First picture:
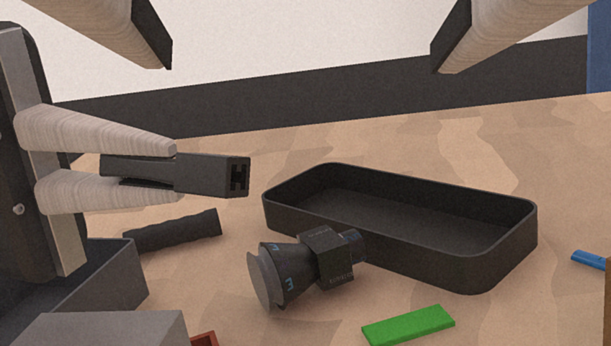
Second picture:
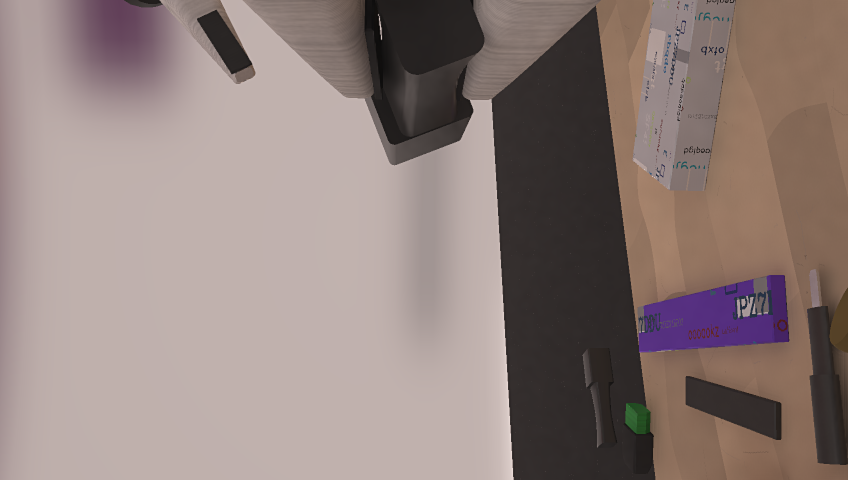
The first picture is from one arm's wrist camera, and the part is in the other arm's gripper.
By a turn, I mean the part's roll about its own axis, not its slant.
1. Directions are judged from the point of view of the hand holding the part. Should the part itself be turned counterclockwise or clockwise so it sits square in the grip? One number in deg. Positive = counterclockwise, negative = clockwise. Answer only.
-22
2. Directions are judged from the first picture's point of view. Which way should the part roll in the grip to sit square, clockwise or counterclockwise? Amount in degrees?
22° counterclockwise
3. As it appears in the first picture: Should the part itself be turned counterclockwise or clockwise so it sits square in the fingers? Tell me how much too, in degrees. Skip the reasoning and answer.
22° counterclockwise
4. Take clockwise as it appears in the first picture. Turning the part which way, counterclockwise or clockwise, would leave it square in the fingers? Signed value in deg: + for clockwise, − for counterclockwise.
-22
